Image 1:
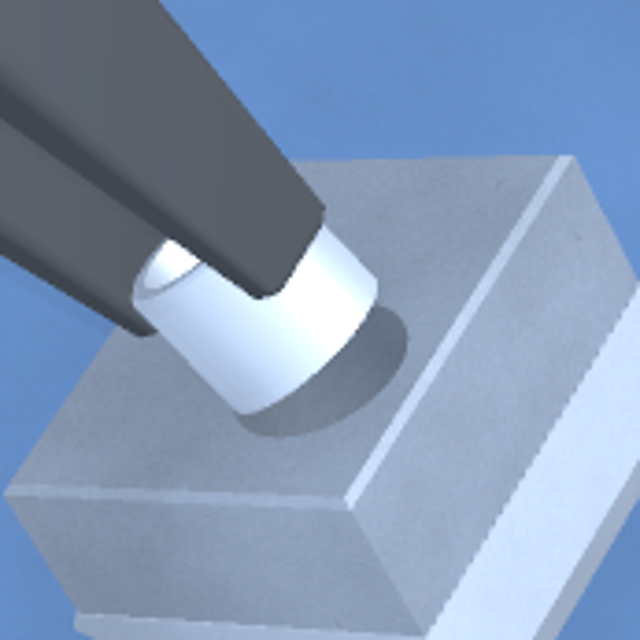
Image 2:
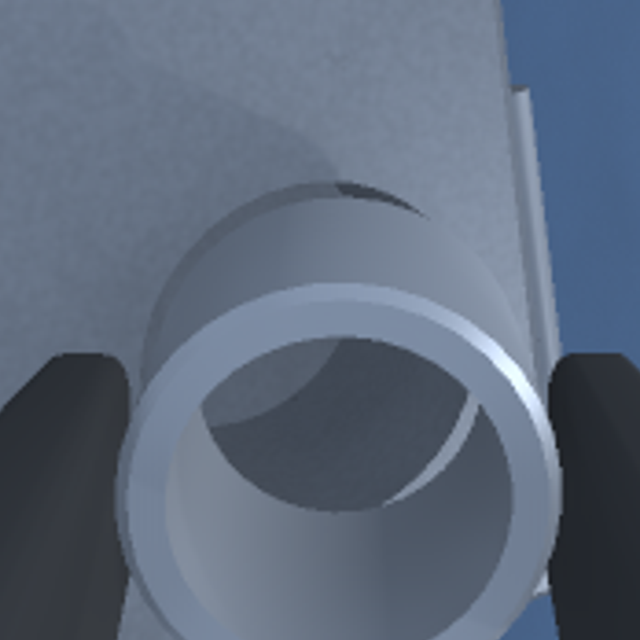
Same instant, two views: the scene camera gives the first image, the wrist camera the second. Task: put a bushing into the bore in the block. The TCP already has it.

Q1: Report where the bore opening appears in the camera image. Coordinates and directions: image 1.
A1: [319, 370]
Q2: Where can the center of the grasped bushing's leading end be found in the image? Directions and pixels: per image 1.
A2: [304, 344]
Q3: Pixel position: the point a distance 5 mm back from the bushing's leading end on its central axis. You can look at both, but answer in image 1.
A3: [278, 317]
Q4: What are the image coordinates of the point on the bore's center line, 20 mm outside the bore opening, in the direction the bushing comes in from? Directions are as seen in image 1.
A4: [253, 255]
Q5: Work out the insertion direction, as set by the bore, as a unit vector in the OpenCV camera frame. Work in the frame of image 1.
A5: [0.49, 0.66, 0.56]
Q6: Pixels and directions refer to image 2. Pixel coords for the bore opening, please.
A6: [316, 358]
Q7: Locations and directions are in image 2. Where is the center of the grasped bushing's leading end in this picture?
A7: [340, 377]
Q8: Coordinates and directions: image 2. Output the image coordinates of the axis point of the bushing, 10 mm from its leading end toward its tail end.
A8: [340, 434]
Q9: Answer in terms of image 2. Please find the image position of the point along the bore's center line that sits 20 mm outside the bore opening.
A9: [437, 456]
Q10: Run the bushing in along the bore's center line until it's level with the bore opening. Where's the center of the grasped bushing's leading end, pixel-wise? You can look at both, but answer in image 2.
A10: [316, 357]
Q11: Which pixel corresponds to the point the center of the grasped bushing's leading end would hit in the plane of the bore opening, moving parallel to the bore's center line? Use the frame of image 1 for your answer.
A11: [319, 370]
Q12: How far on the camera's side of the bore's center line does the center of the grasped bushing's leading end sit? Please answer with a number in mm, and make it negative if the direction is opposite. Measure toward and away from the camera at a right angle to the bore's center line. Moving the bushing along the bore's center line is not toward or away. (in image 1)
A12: 0
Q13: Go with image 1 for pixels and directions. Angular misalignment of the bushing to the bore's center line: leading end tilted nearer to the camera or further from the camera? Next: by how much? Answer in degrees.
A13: nearer, 17°
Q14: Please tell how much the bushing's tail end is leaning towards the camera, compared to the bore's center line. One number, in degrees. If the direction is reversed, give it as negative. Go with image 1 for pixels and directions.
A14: -17
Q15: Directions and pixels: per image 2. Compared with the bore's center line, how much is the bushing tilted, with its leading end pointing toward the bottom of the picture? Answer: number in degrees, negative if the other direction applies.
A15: -1
